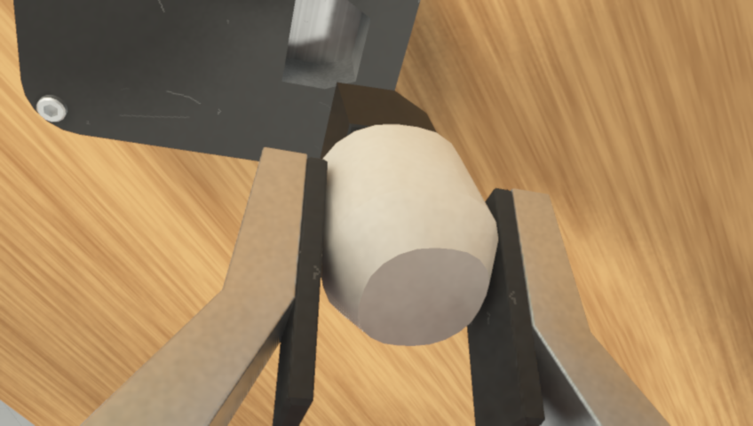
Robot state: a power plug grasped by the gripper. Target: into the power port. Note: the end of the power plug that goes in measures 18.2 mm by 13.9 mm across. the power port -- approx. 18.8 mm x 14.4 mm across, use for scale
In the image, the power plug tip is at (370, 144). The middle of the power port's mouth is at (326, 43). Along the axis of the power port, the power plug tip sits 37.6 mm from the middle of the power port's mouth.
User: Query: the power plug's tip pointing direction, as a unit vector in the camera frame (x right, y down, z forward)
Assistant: [-0.19, -0.60, 0.78]
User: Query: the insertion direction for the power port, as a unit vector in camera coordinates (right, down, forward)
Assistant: [-0.10, -0.60, 0.79]
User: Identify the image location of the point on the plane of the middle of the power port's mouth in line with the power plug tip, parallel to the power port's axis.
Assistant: (352, 44)
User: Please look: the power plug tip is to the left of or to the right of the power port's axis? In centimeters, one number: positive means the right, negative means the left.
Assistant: 0.49
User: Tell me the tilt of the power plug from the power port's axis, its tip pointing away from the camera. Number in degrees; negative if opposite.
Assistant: -1
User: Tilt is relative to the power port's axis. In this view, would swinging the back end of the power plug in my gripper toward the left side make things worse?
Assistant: No
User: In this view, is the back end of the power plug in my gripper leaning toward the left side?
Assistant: No
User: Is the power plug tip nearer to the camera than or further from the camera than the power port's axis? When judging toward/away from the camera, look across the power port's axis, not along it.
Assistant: Further
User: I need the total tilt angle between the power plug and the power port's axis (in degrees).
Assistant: 5
